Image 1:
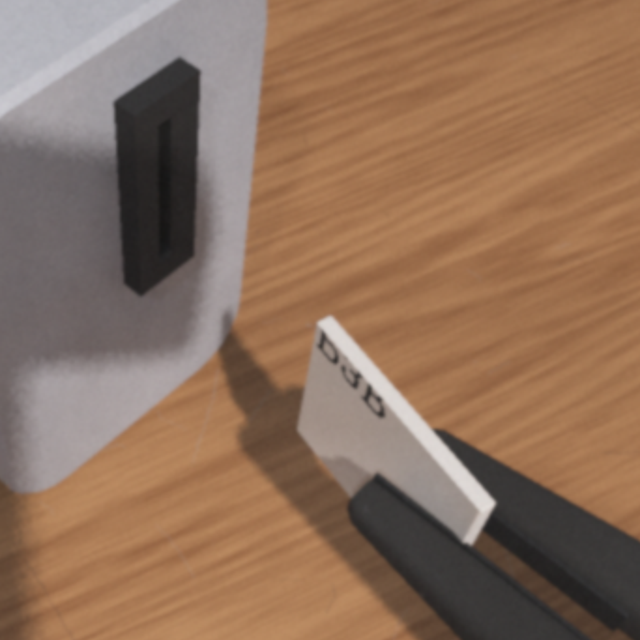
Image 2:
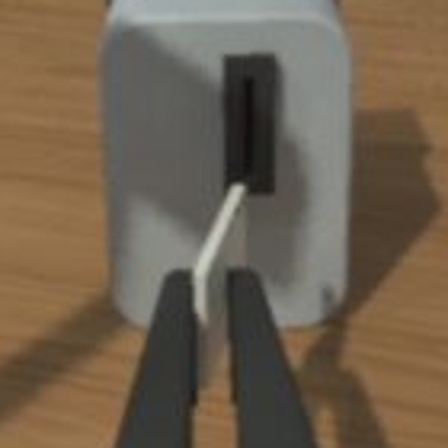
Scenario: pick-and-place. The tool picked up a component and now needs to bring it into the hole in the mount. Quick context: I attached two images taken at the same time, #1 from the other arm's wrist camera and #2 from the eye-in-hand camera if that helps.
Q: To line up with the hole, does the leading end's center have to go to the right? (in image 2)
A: yes
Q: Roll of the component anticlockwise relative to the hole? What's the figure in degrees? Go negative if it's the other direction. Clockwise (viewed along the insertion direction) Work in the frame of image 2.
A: 0
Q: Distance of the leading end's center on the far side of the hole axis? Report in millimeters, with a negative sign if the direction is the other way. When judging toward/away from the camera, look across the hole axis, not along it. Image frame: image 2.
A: 9
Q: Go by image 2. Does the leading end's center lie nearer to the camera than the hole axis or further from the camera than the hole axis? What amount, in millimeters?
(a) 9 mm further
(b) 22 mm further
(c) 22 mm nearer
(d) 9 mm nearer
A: a
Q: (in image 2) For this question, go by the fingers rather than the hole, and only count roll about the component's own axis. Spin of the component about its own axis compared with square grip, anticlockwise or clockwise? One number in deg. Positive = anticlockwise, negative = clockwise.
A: 0
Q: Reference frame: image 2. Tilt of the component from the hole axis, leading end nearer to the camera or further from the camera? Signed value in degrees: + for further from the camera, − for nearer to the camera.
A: 2
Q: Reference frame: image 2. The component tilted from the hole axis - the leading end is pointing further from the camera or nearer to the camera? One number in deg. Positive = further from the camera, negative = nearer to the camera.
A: 2
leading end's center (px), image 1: [311, 376]
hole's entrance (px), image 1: [168, 194]
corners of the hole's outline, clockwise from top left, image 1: [161, 127], [174, 118], [173, 251], [162, 259]
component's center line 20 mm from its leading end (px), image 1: [401, 484]
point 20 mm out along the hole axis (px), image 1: [273, 270]
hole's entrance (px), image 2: [249, 129]
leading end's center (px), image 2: [239, 238]
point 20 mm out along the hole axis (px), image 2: [254, 170]
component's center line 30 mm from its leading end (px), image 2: [203, 326]
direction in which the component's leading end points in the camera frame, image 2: [0.22, -0.32, 0.92]
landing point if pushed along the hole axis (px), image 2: [234, 166]
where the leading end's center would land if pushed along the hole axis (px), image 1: [151, 253]
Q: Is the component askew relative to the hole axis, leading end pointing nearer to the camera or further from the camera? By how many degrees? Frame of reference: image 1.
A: further, 9 degrees
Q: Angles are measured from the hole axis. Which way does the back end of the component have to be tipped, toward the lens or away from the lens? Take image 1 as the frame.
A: Away from the lens
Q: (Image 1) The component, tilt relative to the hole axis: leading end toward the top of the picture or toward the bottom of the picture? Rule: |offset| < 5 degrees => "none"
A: up
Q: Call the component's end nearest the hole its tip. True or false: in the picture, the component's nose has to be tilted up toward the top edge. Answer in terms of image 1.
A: False
